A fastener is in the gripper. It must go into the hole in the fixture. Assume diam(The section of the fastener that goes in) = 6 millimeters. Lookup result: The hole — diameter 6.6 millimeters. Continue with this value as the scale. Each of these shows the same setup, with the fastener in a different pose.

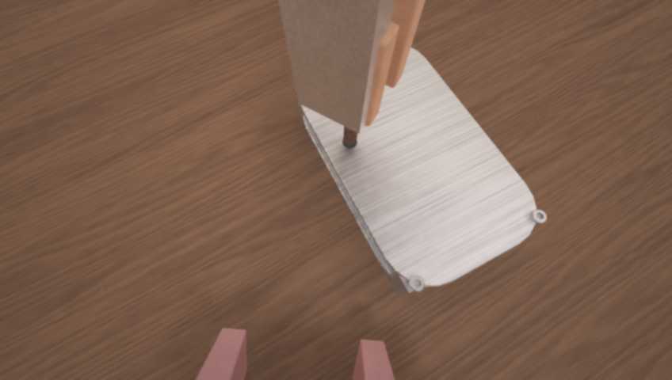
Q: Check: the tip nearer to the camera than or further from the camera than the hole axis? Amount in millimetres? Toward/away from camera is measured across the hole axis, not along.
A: 0 mm

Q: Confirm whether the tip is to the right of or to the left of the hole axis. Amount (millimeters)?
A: 0 mm
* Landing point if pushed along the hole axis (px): (349, 141)

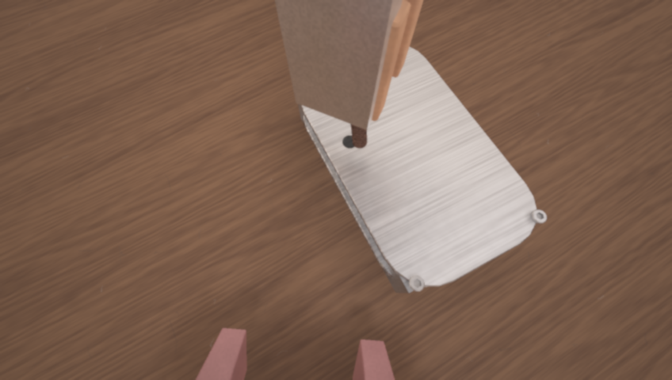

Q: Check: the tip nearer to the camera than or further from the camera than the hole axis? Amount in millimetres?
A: Nearer, 5 mm

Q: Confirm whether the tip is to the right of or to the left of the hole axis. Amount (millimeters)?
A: Right, 4 mm
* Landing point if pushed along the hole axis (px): (358, 153)

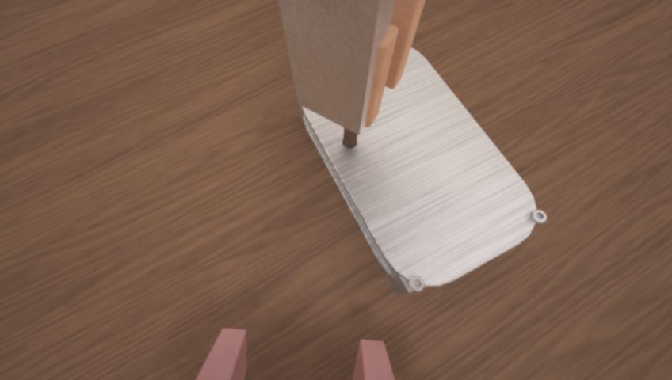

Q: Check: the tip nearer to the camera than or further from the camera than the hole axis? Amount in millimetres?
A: 0 mm

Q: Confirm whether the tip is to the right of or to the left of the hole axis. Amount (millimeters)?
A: 0 mm
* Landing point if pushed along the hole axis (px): (349, 141)
